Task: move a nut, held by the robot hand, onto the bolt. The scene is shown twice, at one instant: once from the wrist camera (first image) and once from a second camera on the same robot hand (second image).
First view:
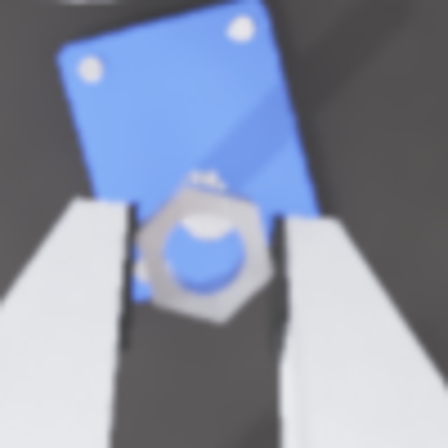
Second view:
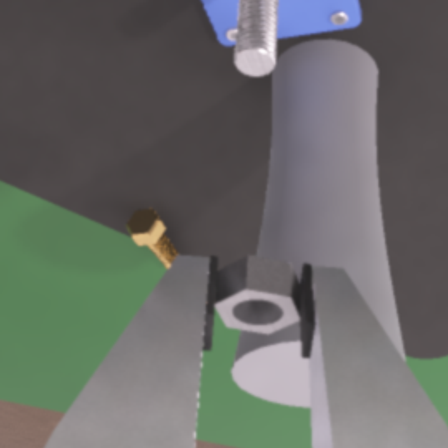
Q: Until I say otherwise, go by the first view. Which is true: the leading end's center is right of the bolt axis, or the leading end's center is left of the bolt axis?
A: left

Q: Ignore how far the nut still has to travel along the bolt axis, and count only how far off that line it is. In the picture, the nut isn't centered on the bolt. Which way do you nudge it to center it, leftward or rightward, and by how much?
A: Rightward, 3.7 mm

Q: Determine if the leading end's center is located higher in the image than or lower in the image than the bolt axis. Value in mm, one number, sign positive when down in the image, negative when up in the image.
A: -0.5

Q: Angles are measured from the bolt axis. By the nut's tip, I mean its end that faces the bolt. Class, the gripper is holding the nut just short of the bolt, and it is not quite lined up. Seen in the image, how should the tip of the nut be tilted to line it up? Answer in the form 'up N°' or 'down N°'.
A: down 4°

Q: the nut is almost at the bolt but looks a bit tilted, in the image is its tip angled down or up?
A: its tip is angled up.

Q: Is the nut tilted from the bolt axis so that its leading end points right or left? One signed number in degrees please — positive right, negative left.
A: 0
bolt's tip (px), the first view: (210, 212)
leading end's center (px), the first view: (202, 243)
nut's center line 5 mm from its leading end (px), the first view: (204, 250)
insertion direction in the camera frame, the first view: [-0.06, -0.12, 0.99]
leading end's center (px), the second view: (259, 277)
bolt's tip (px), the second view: (254, 63)
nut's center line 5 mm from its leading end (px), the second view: (258, 298)
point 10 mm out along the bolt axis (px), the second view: (252, 96)
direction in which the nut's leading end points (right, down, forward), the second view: [0.03, -0.85, 0.52]
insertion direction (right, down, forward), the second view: [0.04, -0.89, 0.45]
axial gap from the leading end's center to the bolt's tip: 57.4 mm
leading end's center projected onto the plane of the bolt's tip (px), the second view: (270, 65)
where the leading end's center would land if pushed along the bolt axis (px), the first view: (189, 209)
